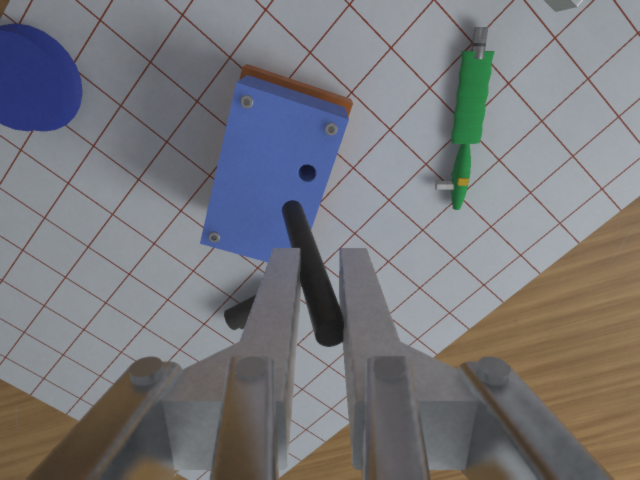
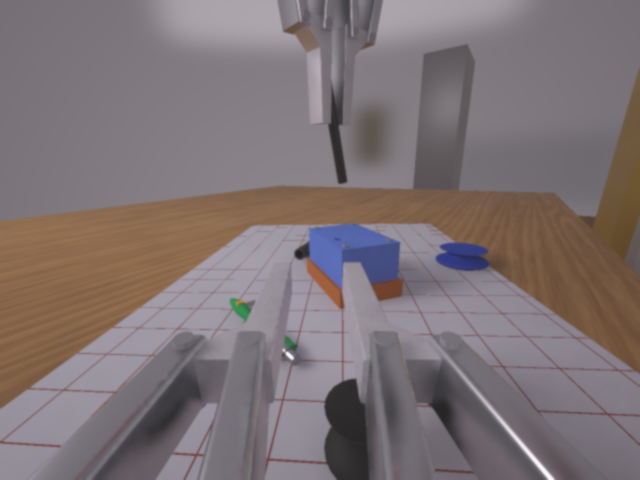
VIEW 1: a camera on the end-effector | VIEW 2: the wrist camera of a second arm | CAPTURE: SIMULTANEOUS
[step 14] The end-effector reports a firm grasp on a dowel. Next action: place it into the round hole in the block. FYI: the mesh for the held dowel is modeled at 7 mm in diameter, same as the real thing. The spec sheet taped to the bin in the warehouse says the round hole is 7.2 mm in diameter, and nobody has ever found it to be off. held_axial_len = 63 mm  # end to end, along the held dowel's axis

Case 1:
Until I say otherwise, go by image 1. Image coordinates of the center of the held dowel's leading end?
(292,210)
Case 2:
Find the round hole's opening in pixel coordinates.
(306,173)
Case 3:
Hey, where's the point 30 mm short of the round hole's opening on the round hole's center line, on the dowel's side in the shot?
(304,198)
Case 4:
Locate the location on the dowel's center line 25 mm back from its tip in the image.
(303,246)
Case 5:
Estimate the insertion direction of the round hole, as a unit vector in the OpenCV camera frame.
[0.00, -0.43, 0.90]
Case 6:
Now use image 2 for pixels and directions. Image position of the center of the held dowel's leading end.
(342,182)
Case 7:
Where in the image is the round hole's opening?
(339,239)
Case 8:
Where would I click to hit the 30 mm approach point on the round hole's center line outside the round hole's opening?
(338,198)
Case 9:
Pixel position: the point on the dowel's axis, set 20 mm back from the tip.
(338,153)
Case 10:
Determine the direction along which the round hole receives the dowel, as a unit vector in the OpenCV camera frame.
[0.03, 0.95, 0.32]
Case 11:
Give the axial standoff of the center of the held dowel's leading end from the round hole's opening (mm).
40
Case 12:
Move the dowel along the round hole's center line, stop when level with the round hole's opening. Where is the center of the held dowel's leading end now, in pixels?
(342,238)
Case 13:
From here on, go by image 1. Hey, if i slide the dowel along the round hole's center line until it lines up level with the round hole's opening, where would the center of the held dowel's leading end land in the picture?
(297,173)
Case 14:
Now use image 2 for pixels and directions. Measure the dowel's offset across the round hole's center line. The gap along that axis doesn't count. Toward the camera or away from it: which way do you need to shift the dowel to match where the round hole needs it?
Toward
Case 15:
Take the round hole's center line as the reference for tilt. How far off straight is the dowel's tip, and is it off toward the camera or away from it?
5.2°, away from the camera
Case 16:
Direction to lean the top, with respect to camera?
Away from the camera.
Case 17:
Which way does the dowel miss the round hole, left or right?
right
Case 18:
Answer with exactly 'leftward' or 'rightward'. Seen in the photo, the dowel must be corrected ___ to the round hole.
leftward
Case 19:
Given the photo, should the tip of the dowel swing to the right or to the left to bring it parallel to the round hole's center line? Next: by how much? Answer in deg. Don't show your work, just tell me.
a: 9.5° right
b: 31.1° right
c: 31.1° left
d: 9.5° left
d
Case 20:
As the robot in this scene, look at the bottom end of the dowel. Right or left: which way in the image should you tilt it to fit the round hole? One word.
left
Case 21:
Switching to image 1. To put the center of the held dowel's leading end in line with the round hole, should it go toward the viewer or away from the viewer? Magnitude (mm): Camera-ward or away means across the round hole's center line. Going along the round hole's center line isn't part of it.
1 mm toward
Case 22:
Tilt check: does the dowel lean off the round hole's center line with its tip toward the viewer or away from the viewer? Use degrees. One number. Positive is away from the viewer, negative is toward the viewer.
-1.0
